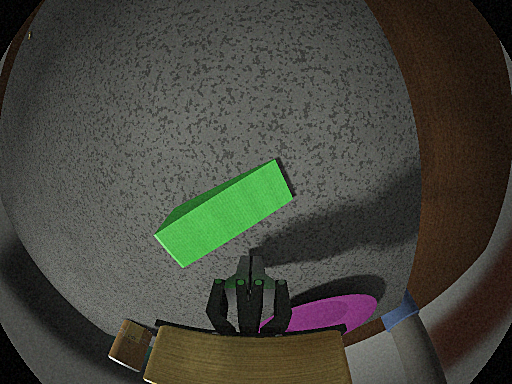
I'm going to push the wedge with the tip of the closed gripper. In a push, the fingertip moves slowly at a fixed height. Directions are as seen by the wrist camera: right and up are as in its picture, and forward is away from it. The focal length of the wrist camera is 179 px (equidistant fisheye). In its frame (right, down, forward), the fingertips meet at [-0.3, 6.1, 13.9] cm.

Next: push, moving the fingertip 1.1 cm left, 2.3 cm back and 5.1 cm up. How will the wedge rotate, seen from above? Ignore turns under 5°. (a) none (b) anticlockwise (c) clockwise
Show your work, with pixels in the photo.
The push goes from [251, 265] to [233, 206].
In the photo, it goes mostly up.
The center of mass is at [211, 218]. Projected to the push's height, it's at [213, 213].
The push's line passes right of the center of mass.
Pushing up, right of the center of mass, turns it counterclockwise.
Answer: b
